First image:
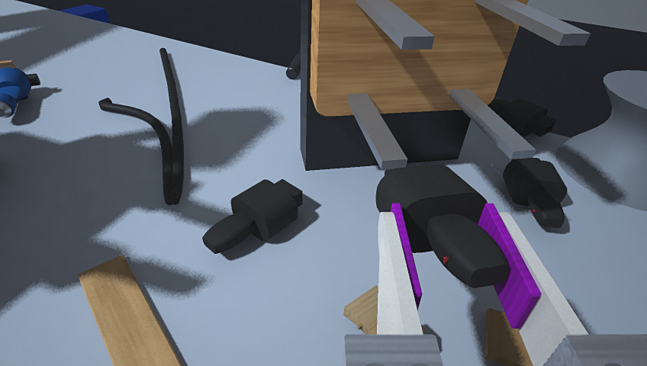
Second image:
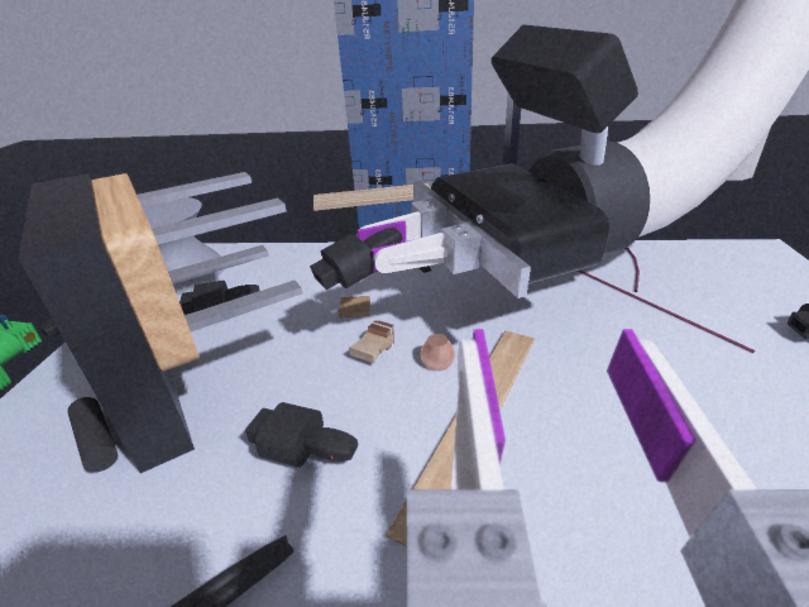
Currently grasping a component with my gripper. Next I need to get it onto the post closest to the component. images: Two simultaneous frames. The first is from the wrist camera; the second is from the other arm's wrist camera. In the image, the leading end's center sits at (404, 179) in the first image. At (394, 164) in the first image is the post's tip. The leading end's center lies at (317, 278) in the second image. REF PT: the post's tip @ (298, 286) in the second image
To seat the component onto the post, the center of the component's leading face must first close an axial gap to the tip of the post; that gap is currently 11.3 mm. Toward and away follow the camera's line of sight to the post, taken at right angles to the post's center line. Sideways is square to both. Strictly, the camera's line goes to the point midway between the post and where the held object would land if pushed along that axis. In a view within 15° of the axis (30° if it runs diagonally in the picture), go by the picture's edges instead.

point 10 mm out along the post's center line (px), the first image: (403, 180)
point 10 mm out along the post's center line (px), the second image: (315, 281)
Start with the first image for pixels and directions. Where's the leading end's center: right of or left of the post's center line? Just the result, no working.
right
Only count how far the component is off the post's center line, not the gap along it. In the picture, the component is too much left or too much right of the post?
Too much right
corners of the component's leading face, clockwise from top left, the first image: (384, 169), (426, 164), (423, 188), (383, 193)
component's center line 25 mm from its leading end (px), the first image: (435, 214)
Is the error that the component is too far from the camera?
No
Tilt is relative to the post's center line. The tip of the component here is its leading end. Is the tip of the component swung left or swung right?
It's swung left.
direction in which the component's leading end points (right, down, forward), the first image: [-0.18, -0.44, 0.88]
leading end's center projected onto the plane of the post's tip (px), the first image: (394, 161)
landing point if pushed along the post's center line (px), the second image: (298, 284)
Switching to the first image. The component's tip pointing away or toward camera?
away
